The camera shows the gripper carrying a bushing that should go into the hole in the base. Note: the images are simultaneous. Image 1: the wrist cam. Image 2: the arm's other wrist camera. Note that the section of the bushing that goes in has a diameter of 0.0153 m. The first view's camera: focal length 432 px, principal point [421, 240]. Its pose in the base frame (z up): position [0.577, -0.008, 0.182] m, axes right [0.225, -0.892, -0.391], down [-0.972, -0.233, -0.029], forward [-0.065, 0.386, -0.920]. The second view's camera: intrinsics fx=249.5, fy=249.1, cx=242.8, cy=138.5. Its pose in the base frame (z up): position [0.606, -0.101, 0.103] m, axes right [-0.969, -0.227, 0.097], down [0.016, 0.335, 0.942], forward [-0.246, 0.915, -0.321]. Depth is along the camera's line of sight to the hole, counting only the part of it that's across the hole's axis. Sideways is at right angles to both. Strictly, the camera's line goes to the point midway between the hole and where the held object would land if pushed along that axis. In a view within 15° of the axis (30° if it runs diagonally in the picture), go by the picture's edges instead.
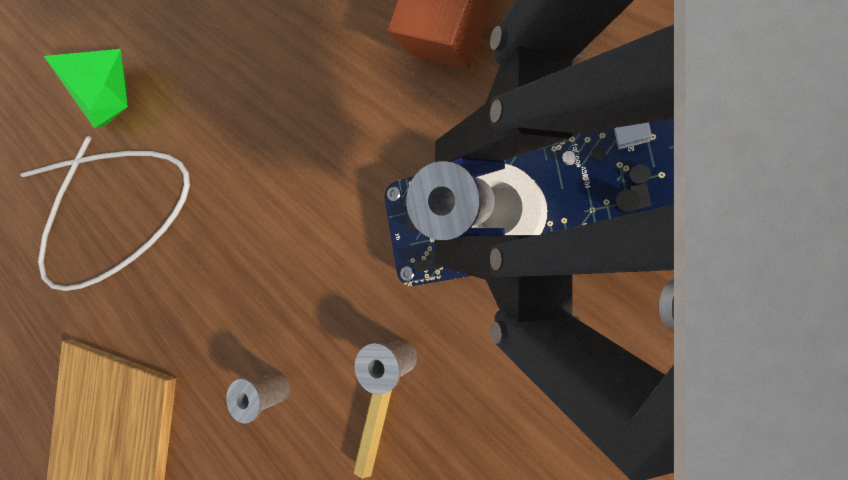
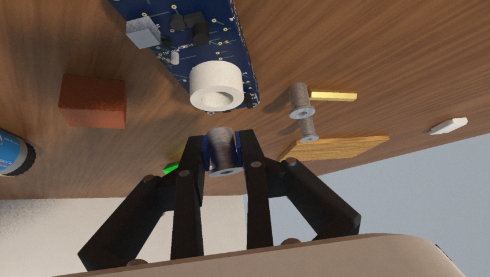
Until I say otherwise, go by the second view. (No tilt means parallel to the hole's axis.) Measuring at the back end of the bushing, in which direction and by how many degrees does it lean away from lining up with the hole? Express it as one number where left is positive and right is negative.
-6°
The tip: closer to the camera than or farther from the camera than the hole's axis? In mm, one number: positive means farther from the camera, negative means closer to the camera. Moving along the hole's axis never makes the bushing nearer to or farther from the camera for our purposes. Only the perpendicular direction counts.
3.0
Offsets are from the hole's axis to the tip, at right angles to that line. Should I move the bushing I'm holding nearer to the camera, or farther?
I should move it nearer.
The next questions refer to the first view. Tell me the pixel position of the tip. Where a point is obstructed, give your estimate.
[470, 201]
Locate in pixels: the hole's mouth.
[494, 208]
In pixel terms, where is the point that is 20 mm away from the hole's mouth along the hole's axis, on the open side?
[479, 202]
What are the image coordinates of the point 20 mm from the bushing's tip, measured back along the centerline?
[447, 201]
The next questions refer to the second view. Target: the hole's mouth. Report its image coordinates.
[217, 99]
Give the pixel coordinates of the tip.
[219, 131]
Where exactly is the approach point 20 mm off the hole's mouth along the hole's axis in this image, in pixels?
[219, 131]
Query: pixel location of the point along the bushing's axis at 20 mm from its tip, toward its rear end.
[225, 164]
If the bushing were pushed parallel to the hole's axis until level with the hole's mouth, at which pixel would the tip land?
[217, 102]
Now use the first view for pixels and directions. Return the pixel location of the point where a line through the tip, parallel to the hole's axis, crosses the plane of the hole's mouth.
[486, 207]
